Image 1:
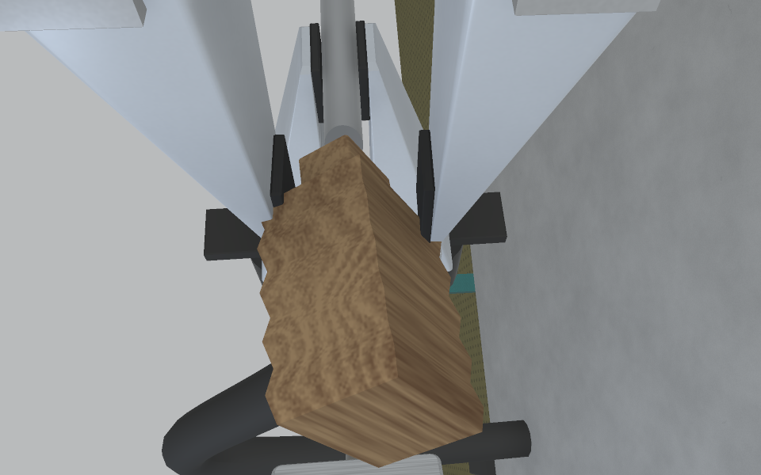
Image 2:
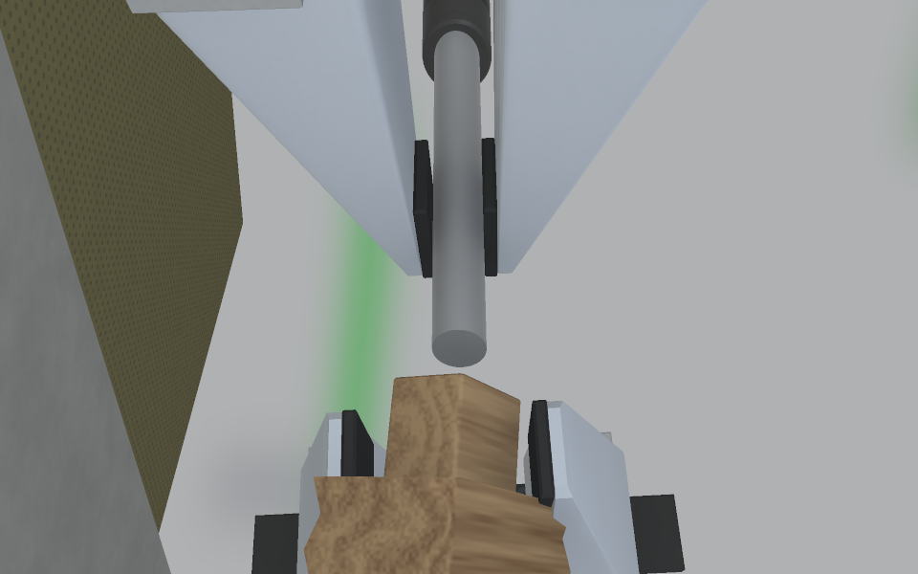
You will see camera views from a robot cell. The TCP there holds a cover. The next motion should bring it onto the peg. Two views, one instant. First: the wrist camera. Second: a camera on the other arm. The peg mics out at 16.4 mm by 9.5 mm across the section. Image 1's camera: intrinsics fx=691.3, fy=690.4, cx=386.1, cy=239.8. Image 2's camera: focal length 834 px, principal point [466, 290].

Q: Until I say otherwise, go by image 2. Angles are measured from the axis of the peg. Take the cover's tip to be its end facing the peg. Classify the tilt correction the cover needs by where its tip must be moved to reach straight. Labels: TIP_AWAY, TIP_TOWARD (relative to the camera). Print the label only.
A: TIP_AWAY

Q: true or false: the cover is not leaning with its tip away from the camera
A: true

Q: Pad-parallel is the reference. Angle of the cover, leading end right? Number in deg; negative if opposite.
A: 7

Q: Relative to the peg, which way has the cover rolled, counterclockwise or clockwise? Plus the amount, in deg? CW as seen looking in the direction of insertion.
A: counterclockwise, 28°

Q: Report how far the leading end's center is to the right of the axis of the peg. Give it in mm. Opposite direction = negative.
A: 0

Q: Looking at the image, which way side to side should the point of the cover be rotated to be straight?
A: Left

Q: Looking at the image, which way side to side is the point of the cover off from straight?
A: Right

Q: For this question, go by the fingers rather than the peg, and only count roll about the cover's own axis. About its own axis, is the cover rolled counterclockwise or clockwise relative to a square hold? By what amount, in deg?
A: counterclockwise, 29°
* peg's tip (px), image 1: [343, 145]
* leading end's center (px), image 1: [345, 169]
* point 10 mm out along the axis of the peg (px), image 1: [345, 179]
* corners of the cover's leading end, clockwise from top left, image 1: [296, 159], [346, 132], [390, 179], [344, 202]
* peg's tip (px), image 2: [459, 349]
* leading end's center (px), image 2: [459, 389]
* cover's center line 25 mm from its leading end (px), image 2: [447, 542]
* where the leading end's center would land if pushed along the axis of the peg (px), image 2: [459, 349]
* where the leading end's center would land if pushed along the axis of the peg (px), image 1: [344, 145]
